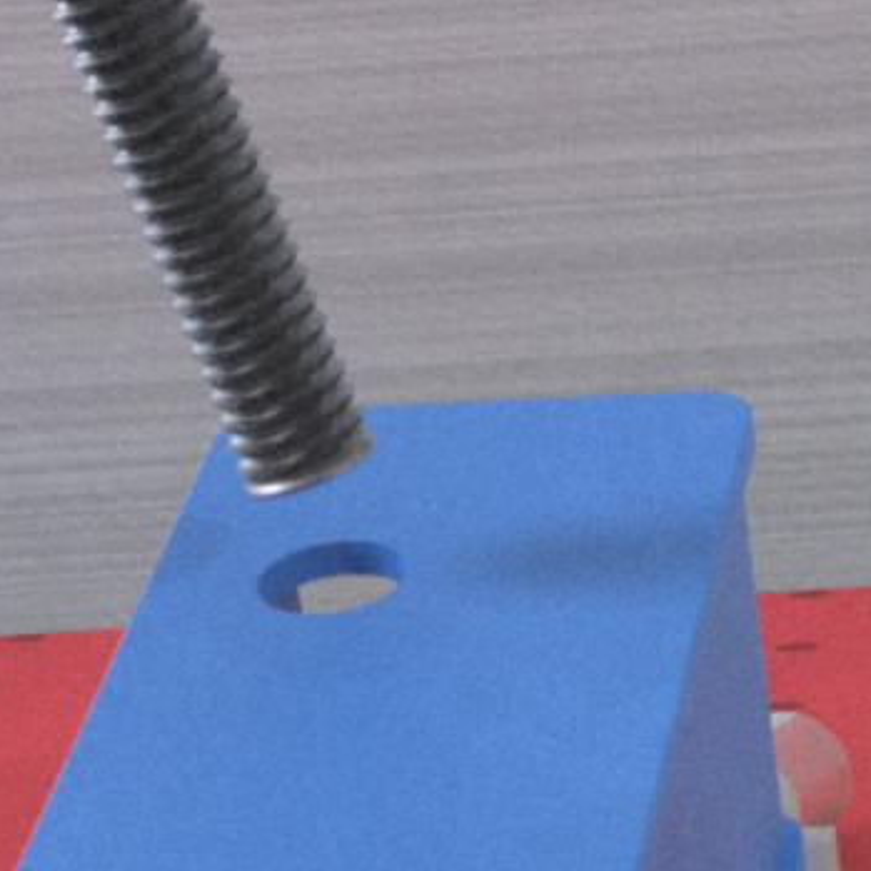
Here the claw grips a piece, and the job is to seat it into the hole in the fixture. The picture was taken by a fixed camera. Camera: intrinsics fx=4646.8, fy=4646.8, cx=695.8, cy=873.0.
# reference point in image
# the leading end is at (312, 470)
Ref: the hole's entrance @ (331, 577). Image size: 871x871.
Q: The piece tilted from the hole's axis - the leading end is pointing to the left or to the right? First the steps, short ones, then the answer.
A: Leading end at (312, 470)
30 mm back along its center line: (178, 137)
If it were straight, that would be at (253, 137)
The difference has a component of 74.7 px to the left
At about 12.4 px/mm, that's 74.7 / 12.4 = 6.0 mm
Its rear end leans asin(6.0 / 30) = 12° that way, so its leading end points to the right
Answer: right

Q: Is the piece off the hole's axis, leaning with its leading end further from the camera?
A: no

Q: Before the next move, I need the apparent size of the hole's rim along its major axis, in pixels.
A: 151 px

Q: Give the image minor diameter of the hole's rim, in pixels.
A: 69 px

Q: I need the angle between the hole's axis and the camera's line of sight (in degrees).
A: 63°

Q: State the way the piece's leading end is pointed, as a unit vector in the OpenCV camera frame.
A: [0.33, 0.87, 0.35]

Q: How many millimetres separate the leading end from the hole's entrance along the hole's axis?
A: 10.1 mm

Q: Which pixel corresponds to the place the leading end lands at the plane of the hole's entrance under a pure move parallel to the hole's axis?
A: (331, 576)
